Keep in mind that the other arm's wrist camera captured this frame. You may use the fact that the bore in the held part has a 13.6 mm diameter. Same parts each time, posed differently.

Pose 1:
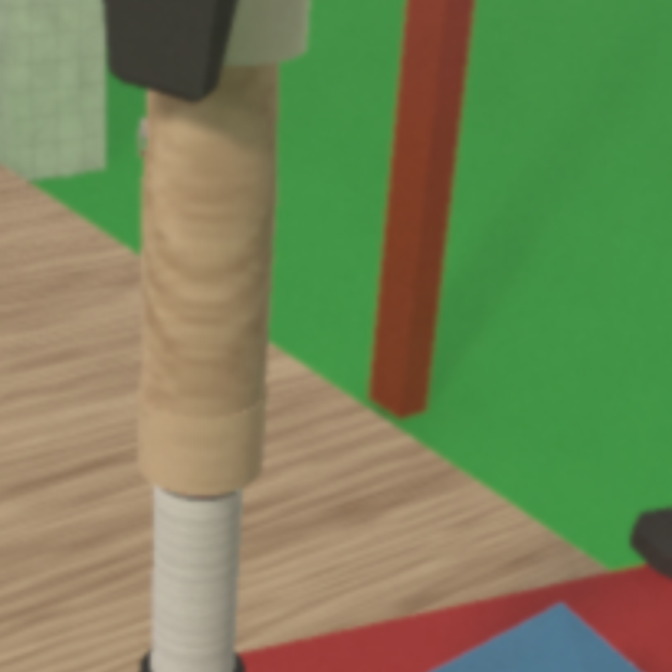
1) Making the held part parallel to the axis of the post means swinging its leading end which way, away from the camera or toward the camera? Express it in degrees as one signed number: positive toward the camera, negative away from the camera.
0
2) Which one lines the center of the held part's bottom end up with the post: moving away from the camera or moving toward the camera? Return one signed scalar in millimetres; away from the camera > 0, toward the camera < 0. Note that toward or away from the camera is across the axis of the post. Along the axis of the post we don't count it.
0.0
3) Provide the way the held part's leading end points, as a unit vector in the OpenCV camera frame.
[-0.05, 0.88, 0.47]

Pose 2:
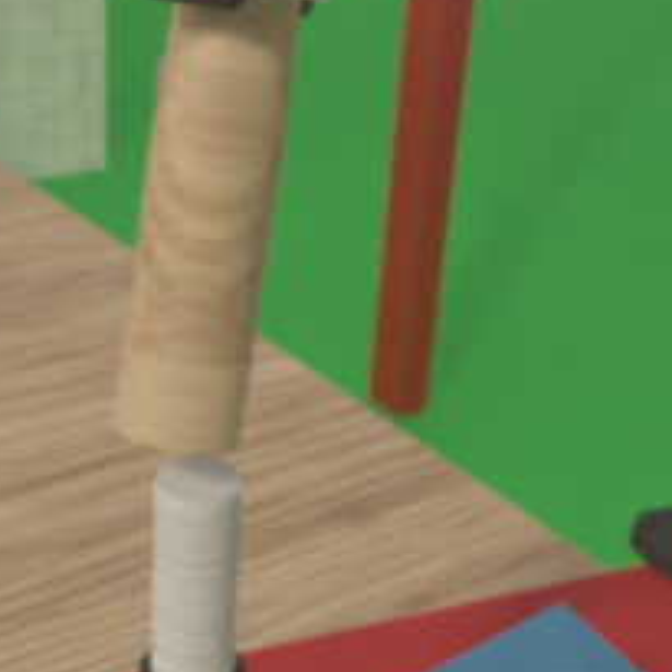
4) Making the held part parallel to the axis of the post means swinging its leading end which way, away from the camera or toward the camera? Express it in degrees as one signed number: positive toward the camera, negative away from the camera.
-12
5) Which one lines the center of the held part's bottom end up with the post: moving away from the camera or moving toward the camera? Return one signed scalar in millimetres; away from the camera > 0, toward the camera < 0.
3.1
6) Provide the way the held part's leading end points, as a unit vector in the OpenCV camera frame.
[-0.15, 0.95, 0.27]

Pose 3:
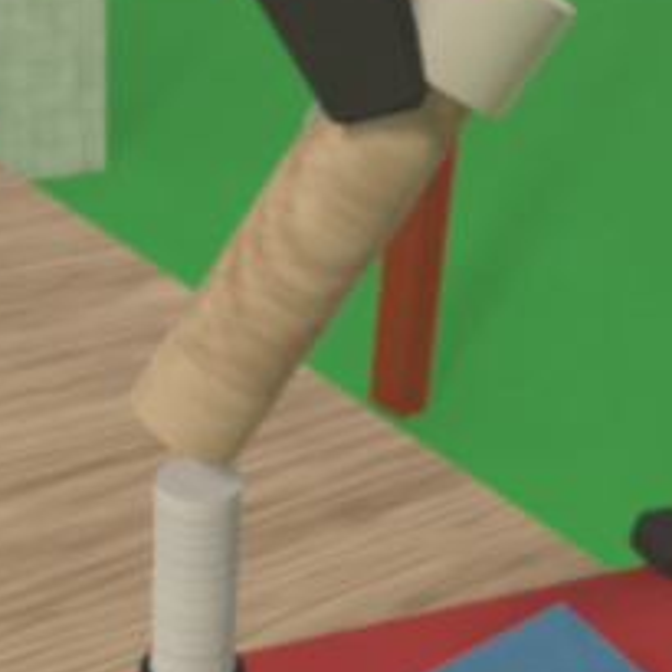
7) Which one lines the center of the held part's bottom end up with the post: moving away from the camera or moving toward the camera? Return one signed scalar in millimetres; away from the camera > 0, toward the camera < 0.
-1.1
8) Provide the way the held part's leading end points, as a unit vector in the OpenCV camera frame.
[-0.53, 0.75, 0.39]

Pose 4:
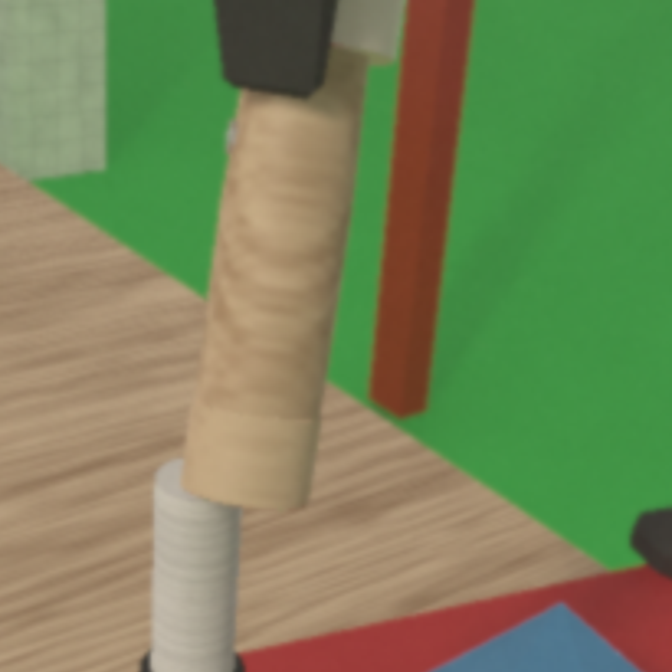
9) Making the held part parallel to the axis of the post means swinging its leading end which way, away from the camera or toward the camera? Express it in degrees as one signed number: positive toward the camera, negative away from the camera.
-20
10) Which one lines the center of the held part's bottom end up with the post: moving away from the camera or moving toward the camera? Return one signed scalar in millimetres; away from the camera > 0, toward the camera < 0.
9.7
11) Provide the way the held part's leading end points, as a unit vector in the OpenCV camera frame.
[-0.14, 0.98, 0.13]

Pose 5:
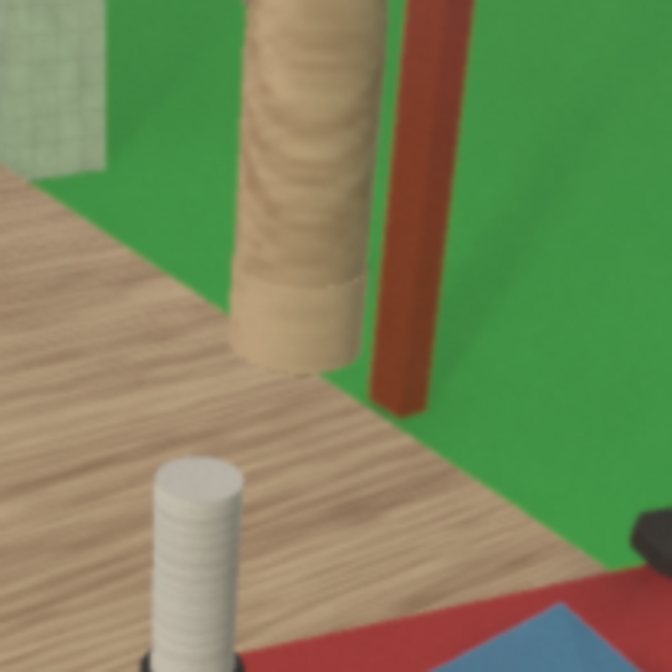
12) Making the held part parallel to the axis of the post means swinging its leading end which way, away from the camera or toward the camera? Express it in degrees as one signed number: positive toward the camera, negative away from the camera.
0
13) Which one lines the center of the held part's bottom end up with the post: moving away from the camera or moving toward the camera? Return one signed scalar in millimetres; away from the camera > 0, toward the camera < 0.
0.9
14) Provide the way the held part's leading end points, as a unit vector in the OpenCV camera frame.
[-0.05, 0.88, 0.47]

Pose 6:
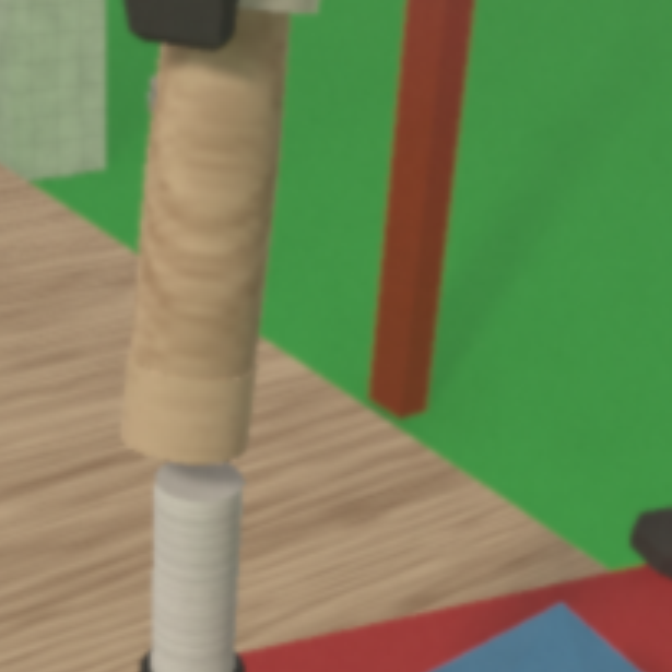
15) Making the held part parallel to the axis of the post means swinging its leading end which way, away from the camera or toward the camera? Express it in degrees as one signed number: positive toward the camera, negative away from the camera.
-9
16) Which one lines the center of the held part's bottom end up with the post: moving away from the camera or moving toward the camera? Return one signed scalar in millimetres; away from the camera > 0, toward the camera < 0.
1.0
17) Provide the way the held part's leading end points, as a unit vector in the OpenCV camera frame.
[-0.11, 0.94, 0.32]

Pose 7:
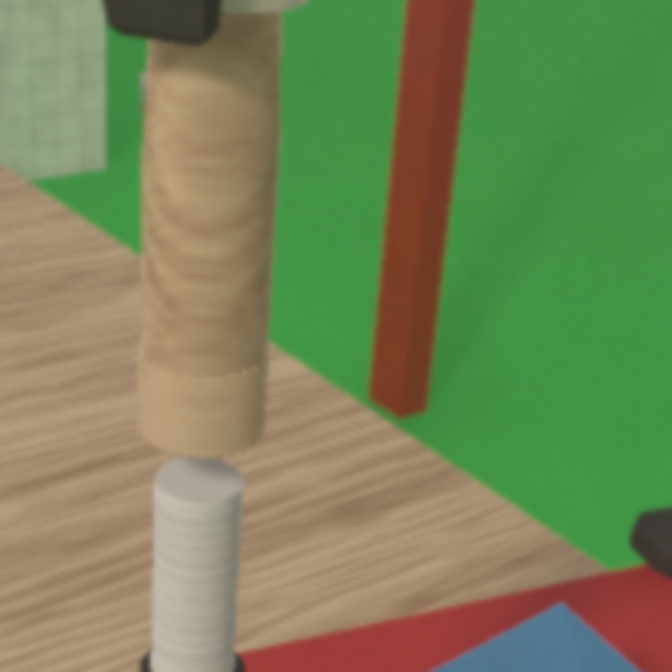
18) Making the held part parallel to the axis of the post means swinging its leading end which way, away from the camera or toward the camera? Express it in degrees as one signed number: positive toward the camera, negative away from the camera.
0
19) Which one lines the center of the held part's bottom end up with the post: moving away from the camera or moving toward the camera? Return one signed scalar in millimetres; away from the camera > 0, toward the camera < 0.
0.0
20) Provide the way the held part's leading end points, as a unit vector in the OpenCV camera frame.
[-0.05, 0.88, 0.47]

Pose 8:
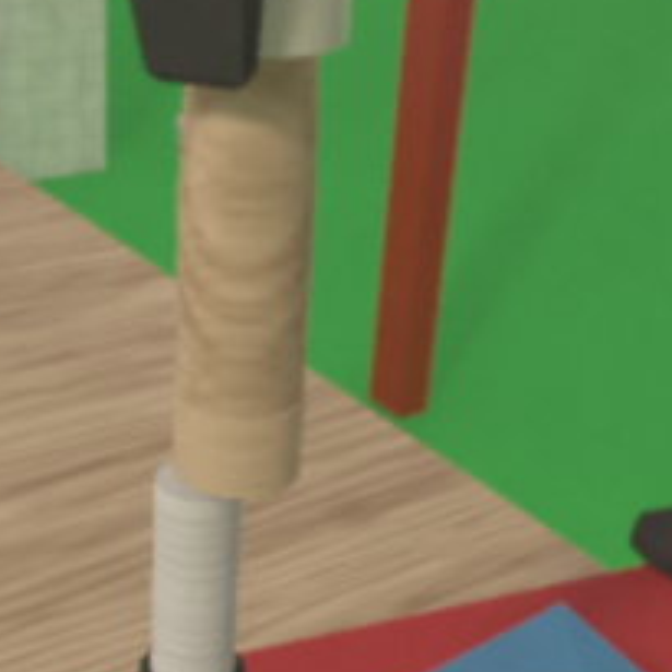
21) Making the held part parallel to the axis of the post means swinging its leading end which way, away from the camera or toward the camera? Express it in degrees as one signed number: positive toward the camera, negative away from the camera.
0
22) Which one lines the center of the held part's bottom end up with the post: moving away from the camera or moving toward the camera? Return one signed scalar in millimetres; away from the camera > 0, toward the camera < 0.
4.3
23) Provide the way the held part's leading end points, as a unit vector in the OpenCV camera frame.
[-0.04, 0.89, 0.46]
